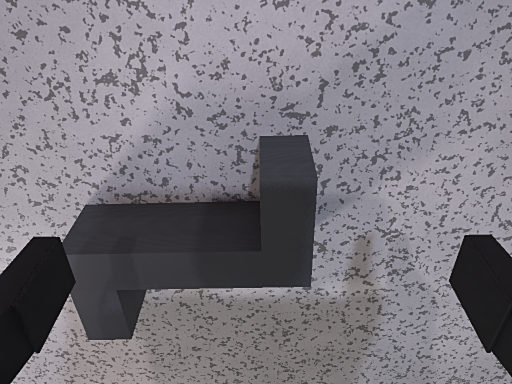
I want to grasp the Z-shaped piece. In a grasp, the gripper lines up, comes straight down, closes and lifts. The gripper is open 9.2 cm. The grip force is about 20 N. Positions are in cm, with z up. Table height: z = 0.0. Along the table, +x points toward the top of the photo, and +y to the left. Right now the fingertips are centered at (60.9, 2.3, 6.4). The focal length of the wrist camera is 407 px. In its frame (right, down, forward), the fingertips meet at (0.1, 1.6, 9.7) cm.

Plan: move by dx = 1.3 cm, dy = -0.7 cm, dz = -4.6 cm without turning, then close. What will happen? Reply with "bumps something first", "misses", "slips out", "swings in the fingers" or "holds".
misses

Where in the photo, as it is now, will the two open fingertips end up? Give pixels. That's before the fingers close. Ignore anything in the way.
(136, 128) and (428, 126)
